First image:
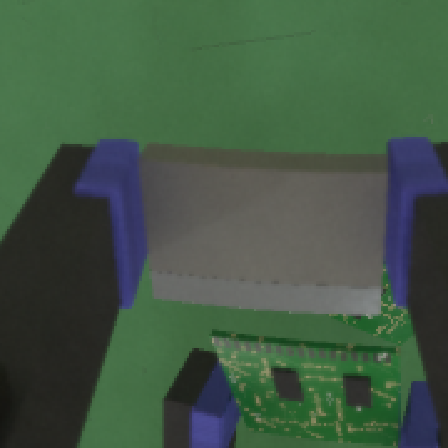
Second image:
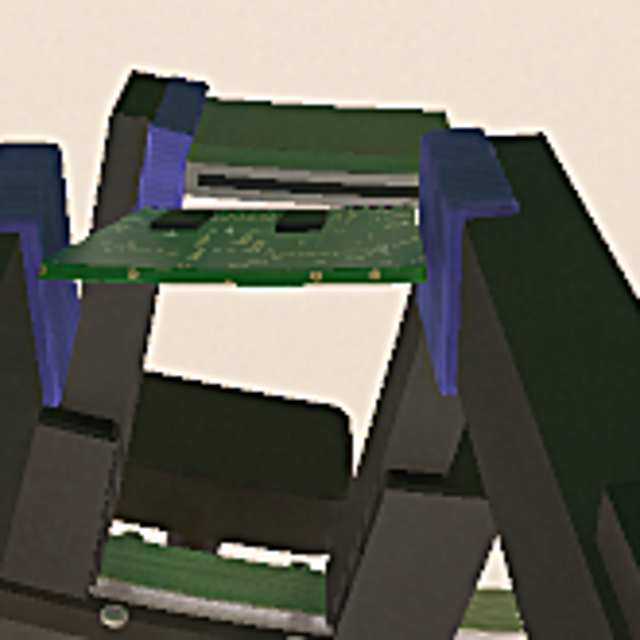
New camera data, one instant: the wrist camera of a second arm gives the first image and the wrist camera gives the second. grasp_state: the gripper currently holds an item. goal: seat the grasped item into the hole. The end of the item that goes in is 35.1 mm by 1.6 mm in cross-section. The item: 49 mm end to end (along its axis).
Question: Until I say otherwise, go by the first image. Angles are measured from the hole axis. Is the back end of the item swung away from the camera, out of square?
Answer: Yes
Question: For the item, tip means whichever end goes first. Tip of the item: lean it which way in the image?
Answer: Right
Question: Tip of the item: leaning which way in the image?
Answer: Left
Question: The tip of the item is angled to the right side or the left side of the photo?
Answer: It is angled to the left side.
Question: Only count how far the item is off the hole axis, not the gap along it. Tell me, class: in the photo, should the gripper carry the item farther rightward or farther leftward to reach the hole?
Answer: It should carry it farther leftward.
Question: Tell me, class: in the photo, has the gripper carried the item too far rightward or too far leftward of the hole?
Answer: It has carried it too far rightward.
